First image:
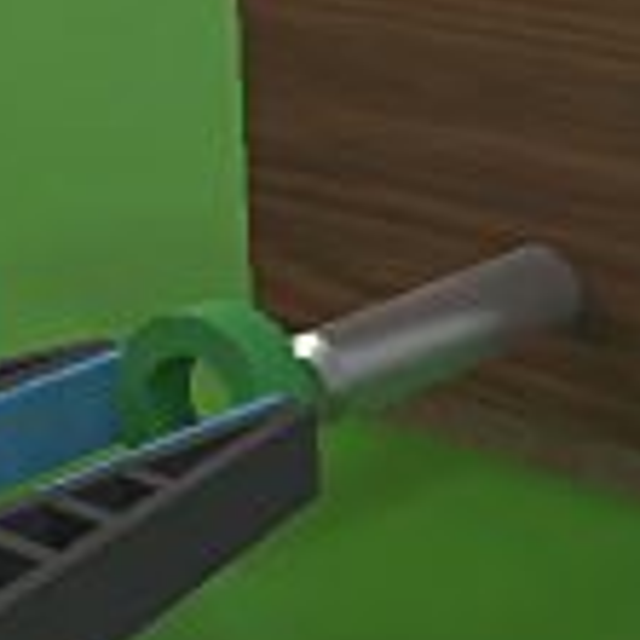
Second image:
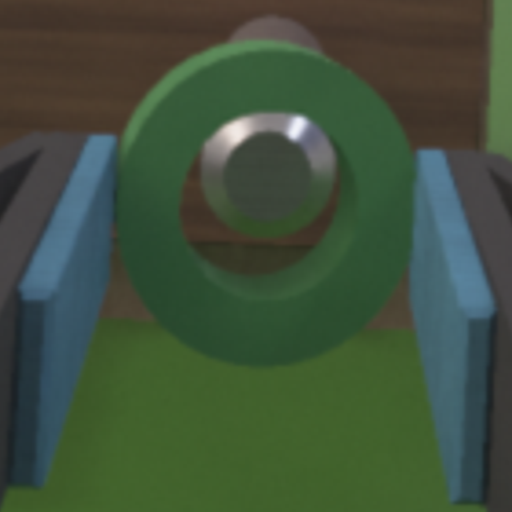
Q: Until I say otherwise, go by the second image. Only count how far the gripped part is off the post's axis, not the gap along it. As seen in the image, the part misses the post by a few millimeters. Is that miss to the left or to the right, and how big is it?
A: To the left, 0.8 mm
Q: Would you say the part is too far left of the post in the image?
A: Yes
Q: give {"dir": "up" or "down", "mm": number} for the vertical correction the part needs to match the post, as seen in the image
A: {"dir": "down", "mm": 1.8}
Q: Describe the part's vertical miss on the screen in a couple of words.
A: Too far up
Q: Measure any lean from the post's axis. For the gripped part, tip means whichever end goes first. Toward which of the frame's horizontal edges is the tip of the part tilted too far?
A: Toward the bottom edge
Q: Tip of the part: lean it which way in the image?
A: Right
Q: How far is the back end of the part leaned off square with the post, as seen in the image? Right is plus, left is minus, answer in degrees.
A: 7.6°
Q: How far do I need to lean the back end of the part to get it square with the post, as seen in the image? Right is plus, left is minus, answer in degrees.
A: -7.6°
